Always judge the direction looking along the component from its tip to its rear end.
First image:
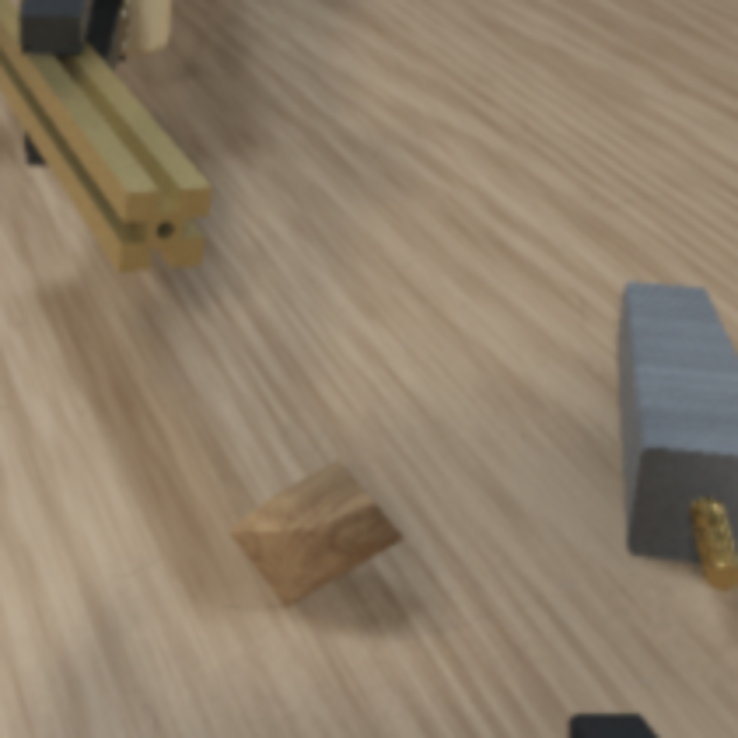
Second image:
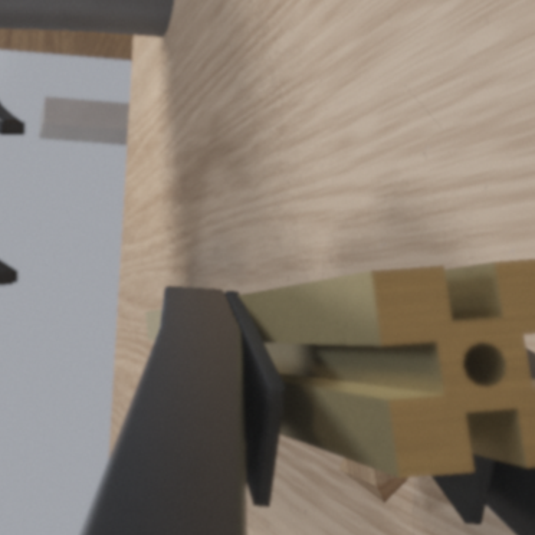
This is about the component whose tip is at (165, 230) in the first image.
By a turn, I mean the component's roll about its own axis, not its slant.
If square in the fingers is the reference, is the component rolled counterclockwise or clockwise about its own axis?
clockwise
